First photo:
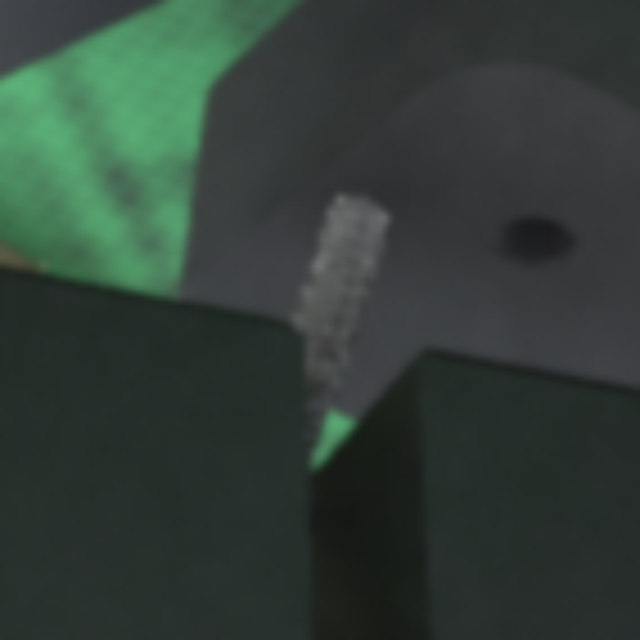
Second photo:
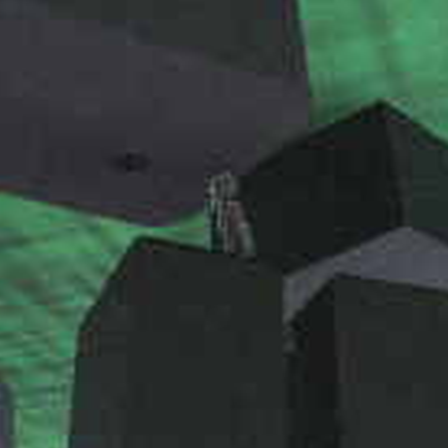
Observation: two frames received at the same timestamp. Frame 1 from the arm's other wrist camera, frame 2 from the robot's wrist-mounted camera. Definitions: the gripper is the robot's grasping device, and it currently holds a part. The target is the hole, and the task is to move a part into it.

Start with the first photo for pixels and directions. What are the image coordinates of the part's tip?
(359, 218)

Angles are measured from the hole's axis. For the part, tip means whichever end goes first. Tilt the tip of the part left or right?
Left

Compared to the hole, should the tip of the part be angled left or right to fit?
Left.

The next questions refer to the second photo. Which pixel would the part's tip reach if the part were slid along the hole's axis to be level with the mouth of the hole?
(218, 172)

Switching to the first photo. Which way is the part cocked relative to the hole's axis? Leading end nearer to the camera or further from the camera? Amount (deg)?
8.5° further

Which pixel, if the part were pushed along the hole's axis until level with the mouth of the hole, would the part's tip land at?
(360, 202)

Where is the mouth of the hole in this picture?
(535, 243)

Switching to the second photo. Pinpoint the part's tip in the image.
(219, 179)

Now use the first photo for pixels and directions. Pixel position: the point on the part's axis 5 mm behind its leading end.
(333, 296)

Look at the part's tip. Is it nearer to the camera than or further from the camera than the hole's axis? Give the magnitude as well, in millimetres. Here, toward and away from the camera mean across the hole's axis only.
2.7 mm nearer

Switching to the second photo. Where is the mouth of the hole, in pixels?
(130, 165)

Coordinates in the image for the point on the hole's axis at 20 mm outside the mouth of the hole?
(138, 352)

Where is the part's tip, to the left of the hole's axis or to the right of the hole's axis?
right

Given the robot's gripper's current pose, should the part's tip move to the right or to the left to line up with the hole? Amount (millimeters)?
8.8 mm left

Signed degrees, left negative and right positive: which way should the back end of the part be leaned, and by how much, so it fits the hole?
-11.1°

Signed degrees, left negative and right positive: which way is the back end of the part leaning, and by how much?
+11.1°
